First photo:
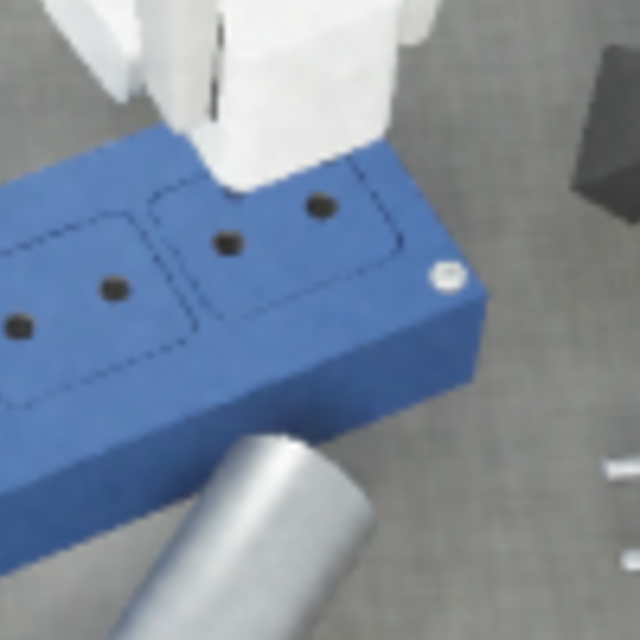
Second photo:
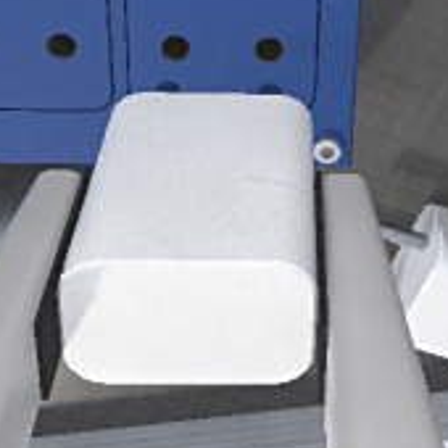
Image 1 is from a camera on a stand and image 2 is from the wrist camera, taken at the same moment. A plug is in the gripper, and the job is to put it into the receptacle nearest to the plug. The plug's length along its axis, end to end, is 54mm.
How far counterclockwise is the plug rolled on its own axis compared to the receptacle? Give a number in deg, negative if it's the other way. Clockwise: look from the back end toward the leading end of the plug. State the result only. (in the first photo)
0.0
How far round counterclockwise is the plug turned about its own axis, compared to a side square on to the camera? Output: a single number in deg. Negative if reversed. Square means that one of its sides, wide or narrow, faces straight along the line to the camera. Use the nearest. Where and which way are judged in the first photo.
+31.9
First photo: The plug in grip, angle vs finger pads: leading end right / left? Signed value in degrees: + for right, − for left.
+0.1
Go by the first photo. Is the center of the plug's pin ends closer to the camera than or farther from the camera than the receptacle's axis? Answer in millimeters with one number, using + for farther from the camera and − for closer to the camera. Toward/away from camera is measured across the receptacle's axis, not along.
+0.4
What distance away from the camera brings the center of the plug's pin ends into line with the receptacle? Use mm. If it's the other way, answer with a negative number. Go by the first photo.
-0.4
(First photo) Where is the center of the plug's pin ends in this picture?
(281, 175)
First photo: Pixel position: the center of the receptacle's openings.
(275, 224)
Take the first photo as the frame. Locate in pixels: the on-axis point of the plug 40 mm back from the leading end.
(293, 37)
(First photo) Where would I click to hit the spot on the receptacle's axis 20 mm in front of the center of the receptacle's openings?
(281, 160)
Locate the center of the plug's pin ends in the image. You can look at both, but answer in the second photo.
(219, 90)
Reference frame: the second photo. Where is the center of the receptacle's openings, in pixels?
(222, 49)
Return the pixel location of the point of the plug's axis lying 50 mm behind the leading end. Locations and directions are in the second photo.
(191, 300)
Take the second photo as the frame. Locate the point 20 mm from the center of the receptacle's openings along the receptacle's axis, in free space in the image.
(215, 107)
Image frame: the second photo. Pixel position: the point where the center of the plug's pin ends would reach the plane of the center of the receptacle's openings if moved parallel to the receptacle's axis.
(224, 48)
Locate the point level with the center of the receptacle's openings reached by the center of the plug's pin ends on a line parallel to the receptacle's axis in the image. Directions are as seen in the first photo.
(276, 223)
